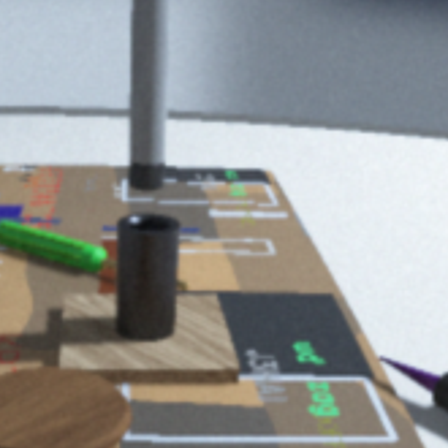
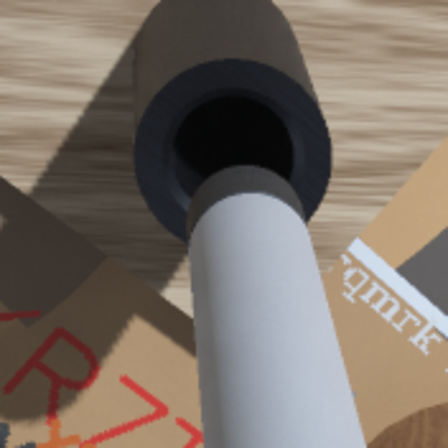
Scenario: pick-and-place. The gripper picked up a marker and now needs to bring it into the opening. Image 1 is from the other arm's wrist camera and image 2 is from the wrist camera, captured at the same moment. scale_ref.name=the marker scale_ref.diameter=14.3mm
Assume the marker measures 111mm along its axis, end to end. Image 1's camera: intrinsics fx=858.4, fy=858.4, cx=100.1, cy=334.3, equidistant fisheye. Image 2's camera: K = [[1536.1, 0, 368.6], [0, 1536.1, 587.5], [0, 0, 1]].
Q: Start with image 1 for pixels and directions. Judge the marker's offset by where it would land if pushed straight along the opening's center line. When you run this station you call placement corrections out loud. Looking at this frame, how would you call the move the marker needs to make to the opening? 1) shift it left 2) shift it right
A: 2
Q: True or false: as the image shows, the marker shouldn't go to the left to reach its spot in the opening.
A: True
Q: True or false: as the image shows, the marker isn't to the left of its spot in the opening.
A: False
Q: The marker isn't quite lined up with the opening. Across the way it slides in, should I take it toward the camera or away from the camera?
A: away
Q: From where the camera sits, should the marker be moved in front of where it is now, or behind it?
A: behind
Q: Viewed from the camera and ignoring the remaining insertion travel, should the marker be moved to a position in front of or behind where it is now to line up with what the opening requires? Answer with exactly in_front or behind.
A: behind
